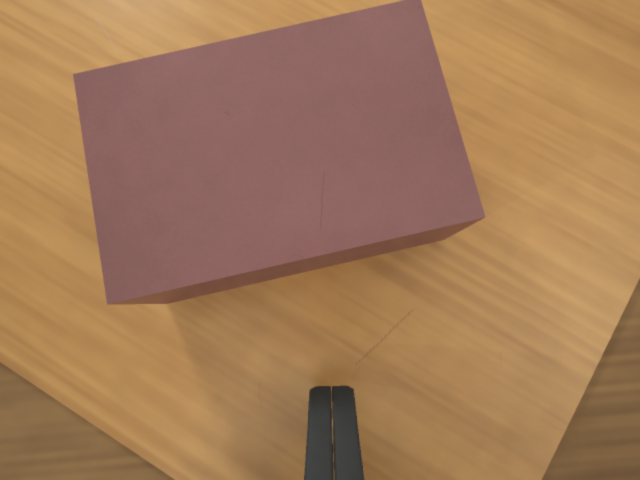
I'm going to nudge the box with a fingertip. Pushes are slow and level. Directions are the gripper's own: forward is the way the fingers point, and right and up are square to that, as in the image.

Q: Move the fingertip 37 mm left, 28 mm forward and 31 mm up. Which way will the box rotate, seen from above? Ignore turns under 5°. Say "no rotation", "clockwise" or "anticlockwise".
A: clockwise

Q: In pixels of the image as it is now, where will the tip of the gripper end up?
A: (203, 250)
